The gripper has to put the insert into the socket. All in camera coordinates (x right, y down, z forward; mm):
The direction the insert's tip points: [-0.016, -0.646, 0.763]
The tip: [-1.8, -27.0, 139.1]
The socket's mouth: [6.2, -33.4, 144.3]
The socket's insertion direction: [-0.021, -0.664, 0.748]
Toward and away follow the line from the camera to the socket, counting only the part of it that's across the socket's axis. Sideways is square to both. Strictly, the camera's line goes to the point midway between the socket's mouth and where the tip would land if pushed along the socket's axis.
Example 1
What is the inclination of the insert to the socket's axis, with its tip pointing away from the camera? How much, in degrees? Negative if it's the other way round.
1

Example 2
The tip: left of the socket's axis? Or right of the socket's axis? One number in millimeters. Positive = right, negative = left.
-8

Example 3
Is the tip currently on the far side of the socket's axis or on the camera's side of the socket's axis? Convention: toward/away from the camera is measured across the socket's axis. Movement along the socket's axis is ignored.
far side
